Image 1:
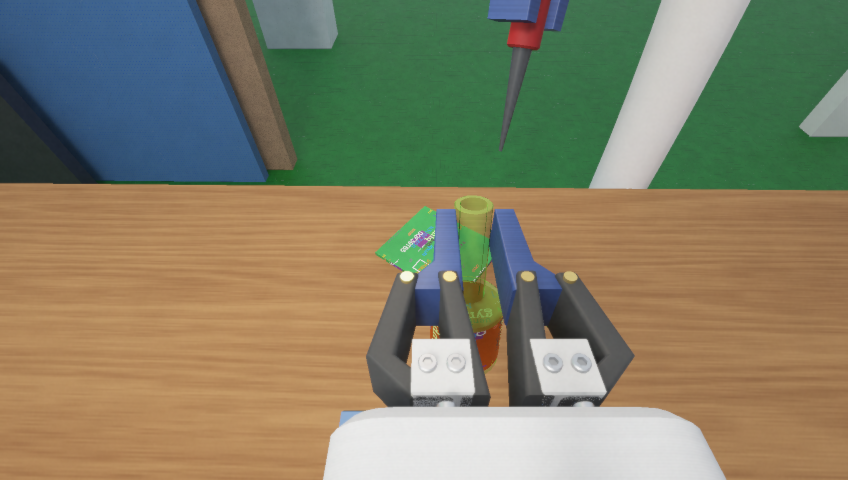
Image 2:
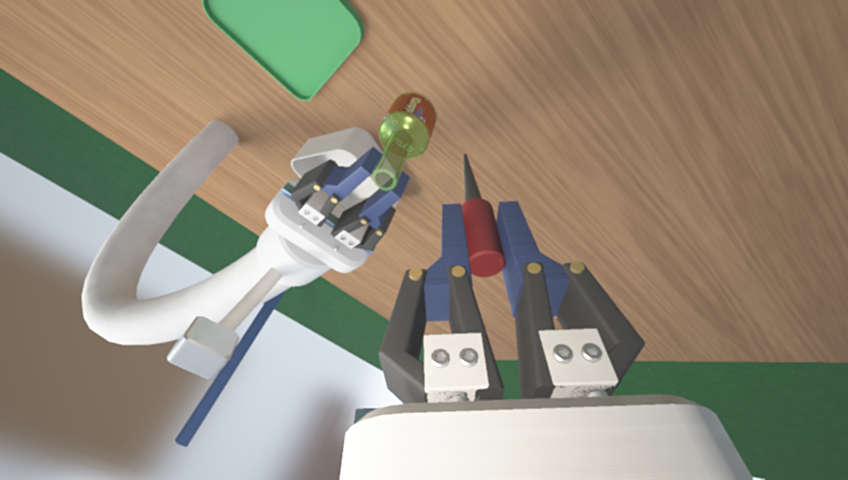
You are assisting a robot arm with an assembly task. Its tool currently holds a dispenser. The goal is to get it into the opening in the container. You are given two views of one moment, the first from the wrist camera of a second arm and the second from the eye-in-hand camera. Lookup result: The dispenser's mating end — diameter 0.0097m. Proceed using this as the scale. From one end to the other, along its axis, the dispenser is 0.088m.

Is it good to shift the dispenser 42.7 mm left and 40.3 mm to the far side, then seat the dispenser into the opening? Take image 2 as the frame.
No. Swing the dispenser's tail end 11° left and 4° to the far side, pivoting on its leading end. Then make that move, and slide it straight in.

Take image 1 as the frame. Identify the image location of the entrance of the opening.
x=473, y=203

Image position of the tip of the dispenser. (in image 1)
x=500, y=150

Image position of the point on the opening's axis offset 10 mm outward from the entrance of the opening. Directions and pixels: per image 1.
x=475, y=183

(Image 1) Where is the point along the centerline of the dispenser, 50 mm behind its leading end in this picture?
x=521, y=52

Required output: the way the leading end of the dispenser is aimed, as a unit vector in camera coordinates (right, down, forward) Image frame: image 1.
[-0.13, 0.89, 0.43]

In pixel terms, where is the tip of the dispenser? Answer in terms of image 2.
x=465, y=155

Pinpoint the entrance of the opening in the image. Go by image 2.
x=384, y=180

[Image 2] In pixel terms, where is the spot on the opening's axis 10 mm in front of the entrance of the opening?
x=380, y=188

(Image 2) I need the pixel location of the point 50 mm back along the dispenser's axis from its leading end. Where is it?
x=475, y=208

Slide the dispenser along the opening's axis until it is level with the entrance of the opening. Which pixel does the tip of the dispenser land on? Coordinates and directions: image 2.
x=465, y=151

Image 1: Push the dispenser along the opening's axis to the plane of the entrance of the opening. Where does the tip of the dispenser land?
x=499, y=157

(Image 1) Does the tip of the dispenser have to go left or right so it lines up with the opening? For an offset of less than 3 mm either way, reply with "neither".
left
